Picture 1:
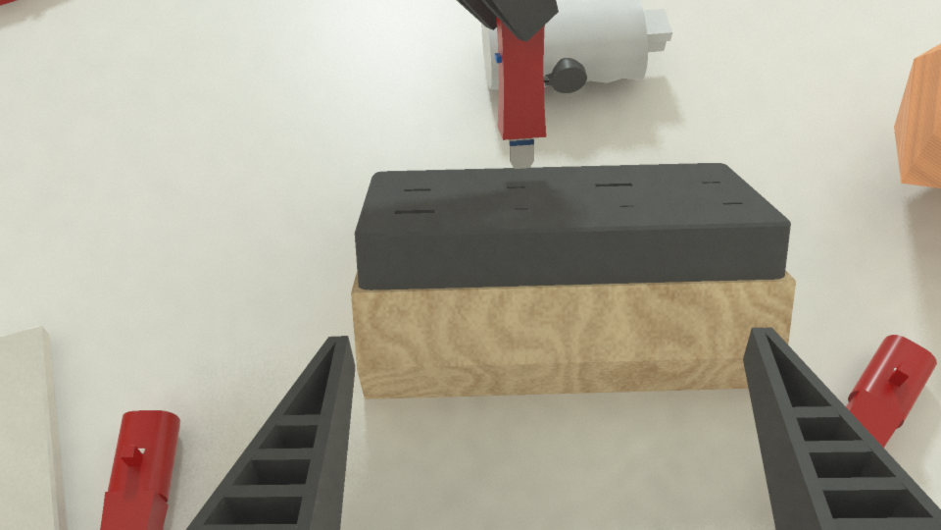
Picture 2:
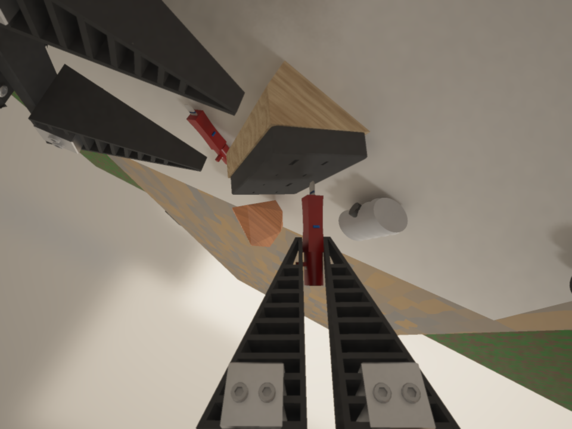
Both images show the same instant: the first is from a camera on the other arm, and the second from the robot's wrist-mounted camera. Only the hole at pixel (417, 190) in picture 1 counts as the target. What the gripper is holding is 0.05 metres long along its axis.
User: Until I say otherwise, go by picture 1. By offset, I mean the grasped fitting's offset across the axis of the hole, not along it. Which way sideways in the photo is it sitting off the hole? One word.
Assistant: right
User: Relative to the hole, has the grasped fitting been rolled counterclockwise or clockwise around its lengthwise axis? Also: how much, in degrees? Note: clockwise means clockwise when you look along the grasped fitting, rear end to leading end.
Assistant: Counterclockwise, 4.6°
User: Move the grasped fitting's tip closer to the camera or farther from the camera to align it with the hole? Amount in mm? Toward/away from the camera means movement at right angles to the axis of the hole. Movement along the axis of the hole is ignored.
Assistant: Closer, 4.8 mm
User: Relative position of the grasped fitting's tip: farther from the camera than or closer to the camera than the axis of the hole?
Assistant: Farther
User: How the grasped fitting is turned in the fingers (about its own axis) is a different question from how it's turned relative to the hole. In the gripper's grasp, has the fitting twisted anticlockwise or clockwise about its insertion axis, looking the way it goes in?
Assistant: Clockwise
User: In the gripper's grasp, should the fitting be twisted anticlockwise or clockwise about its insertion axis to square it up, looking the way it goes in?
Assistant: Anticlockwise
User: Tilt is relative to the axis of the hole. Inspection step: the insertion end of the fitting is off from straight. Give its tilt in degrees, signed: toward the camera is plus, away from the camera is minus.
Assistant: -5.7°
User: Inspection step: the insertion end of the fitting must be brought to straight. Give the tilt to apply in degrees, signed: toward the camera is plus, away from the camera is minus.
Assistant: 5.7°
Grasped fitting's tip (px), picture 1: [522, 167]
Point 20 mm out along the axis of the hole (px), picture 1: [413, 91]
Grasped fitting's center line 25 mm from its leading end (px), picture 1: [520, 46]
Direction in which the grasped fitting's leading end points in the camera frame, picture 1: [0.04, 0.89, 0.46]
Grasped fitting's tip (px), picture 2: [312, 181]
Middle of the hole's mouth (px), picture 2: [324, 163]
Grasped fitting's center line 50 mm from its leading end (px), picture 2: [313, 284]
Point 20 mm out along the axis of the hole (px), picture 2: [329, 209]
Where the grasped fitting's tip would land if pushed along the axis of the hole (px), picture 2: [311, 176]
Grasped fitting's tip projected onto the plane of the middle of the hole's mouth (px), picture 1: [521, 181]
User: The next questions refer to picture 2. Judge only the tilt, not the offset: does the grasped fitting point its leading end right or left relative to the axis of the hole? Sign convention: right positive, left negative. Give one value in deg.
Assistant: +4.4
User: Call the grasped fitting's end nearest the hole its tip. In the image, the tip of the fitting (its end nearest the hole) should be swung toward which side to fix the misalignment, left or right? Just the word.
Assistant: left
